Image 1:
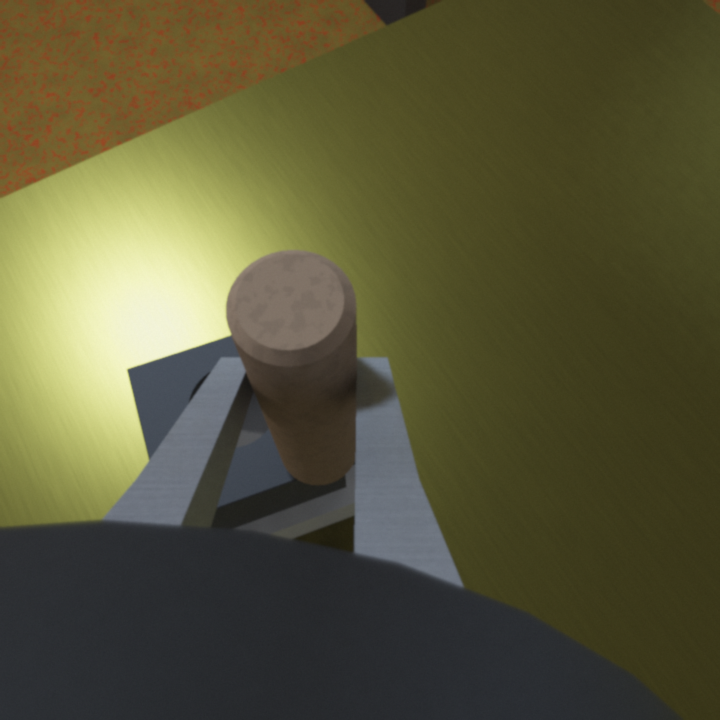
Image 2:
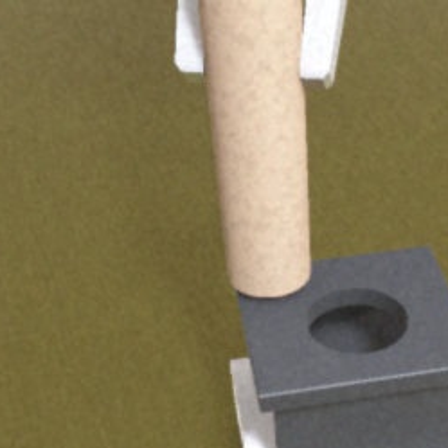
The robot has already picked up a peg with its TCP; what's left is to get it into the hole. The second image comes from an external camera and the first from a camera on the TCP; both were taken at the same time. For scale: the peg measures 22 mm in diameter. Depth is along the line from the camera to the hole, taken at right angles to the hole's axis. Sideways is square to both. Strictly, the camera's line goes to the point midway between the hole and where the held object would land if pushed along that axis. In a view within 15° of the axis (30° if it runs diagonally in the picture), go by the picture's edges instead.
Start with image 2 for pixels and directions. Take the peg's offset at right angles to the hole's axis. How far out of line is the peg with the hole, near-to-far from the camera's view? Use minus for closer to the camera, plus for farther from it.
+18 mm
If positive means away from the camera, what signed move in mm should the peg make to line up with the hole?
-18 mm
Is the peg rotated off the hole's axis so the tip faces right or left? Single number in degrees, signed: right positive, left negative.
0
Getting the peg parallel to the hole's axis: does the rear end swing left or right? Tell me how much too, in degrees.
0°
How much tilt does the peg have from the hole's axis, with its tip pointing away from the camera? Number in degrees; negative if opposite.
-2
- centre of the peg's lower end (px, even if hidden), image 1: (319, 448)
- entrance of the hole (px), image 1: (233, 404)
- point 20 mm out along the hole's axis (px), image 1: (220, 377)
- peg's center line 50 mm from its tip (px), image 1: (306, 384)
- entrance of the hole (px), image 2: (357, 319)
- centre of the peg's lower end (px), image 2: (269, 278)
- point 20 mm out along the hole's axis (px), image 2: (357, 254)
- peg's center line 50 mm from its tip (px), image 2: (256, 96)
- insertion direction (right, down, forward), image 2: [0.02, 0.68, 0.73]
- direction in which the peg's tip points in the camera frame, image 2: [0.02, 0.70, 0.71]
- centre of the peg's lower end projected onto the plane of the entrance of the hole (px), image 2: (269, 279)
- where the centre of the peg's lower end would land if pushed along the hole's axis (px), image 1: (319, 448)
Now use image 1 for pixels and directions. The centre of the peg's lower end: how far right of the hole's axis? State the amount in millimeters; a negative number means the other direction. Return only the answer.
19
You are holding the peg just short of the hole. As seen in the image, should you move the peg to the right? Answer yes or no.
No
